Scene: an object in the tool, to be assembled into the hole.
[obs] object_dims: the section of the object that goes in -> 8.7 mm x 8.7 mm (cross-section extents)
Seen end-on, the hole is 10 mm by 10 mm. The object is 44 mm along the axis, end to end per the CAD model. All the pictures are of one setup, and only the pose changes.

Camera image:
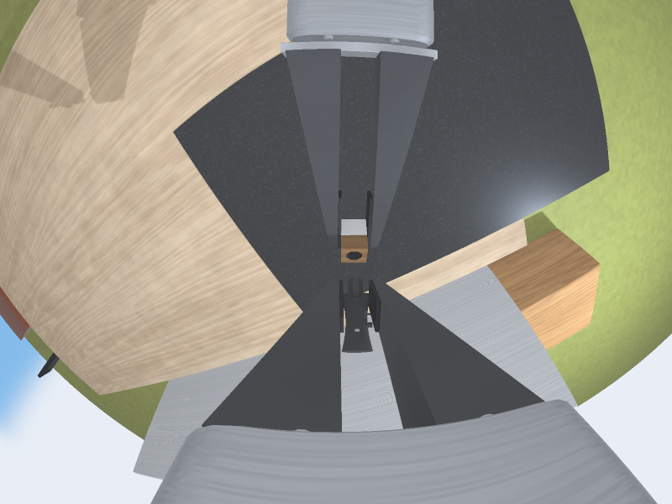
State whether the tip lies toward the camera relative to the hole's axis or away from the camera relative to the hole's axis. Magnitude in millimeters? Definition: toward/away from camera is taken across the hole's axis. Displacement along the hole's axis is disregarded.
0 mm

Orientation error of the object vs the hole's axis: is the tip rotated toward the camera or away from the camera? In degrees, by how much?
0°
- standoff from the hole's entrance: 18 mm

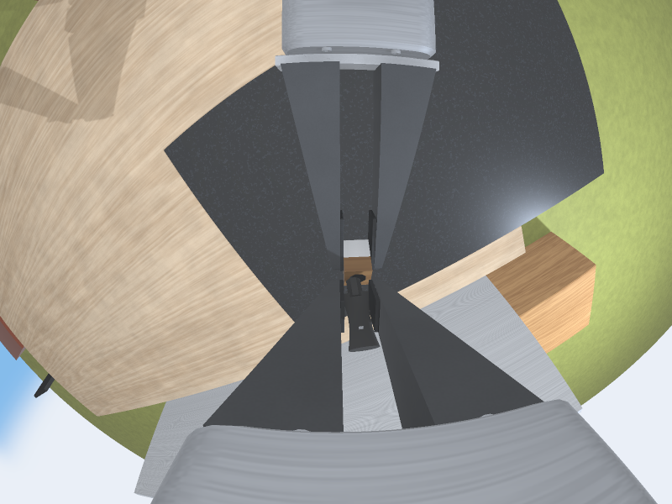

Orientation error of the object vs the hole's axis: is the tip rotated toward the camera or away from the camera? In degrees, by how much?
away, 3°
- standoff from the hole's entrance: 2 mm

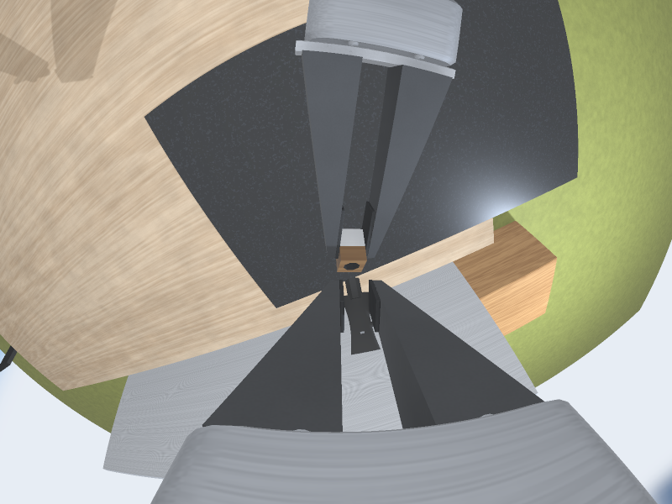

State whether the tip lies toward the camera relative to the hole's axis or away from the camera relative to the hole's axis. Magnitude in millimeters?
toward, 7 mm

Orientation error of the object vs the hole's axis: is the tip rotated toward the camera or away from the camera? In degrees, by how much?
toward, 6°
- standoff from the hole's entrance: 12 mm
